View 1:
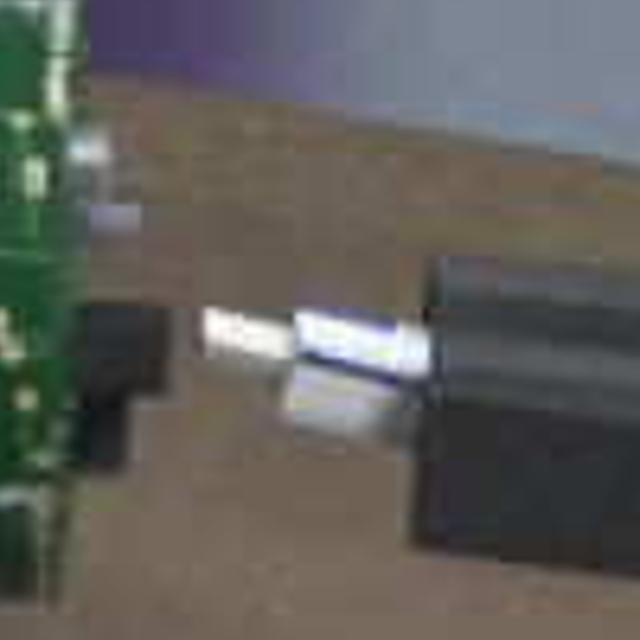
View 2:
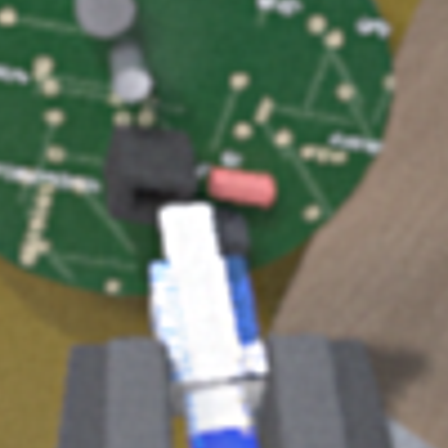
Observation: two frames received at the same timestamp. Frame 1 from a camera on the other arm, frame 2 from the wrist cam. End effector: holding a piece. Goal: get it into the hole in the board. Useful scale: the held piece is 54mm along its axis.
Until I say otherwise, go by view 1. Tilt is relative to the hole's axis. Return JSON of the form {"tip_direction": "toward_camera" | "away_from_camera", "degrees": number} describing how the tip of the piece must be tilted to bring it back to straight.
{"tip_direction": "away_from_camera", "degrees": 9}
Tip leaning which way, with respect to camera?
Toward the camera.
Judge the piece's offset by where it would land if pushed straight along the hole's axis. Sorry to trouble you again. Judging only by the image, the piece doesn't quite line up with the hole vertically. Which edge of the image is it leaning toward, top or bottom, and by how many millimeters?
Top, 2 mm
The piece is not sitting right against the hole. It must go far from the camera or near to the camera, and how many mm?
Near to the camera, by 4 mm.
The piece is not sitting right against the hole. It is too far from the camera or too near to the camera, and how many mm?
Too far from the camera, by 4 mm.
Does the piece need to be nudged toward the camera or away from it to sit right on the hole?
Toward it
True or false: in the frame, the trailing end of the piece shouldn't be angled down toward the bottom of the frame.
True
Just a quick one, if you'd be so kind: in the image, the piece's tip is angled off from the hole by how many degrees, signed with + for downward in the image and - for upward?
-11°
